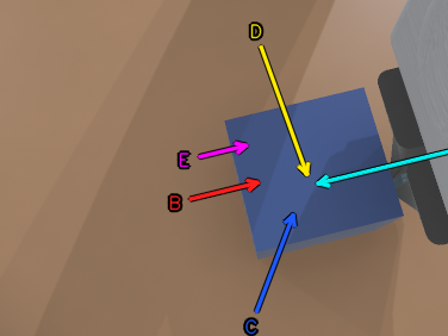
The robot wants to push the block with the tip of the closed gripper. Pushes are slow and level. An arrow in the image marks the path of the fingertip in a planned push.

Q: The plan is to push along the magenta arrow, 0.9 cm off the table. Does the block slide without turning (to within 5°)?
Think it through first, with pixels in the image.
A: The push goes from [199, 156] to [246, 145].
In the image, it goes mostly right.
The center of mass is at [306, 180]. Projected to the push's height, it's at [303, 187].
The push's line passes above the center of mass.
Pushing right, above the center of mass, turns it clockwise.
Answer: No
